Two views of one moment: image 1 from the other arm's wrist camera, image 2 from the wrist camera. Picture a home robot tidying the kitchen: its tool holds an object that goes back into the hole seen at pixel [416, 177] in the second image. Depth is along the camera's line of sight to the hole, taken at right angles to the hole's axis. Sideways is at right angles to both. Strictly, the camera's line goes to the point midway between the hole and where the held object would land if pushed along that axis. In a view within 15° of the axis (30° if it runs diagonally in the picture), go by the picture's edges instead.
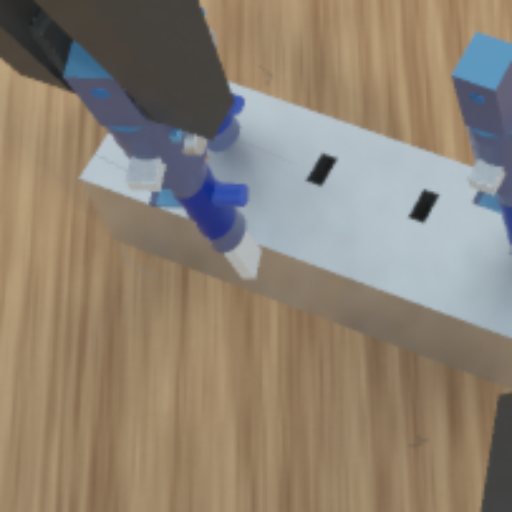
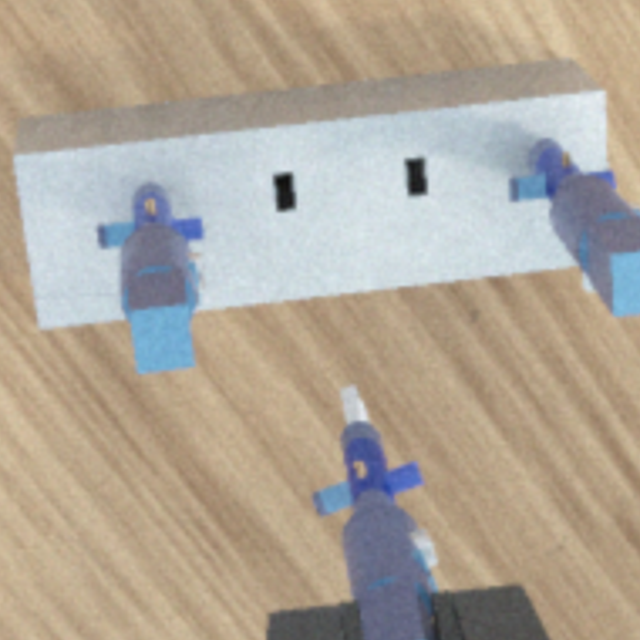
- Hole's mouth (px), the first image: x=423, y=206
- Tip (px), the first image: x=252, y=264
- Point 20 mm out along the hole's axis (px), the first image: x=399, y=129
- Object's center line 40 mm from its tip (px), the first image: x=146, y=118
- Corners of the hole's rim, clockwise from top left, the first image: x=424, y=190, x=438, y=195, x=423, y=222, x=409, y=216
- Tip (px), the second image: x=353, y=400
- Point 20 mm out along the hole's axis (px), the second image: x=443, y=226
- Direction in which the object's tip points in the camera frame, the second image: [-0.09, -0.45, 0.89]
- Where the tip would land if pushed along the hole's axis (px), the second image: x=340, y=358
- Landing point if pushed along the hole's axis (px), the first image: x=275, y=313
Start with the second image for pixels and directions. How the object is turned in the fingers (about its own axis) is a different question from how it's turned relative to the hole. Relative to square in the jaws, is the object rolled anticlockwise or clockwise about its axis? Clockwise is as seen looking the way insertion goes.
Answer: Anticlockwise
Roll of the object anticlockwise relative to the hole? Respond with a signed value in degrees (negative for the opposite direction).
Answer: 16.8
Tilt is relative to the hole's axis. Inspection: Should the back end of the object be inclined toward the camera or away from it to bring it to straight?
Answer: The back end should be inclined 4.2° toward the camera.
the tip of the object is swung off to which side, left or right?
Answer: right
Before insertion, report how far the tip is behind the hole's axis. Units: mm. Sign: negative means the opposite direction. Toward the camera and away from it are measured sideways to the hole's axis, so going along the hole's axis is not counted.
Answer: 18.0
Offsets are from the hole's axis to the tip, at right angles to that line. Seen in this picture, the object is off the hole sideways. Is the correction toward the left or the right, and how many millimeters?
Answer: Toward the right, 16.9 mm
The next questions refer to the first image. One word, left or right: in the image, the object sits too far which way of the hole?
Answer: left
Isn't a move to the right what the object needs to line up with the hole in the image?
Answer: Yes
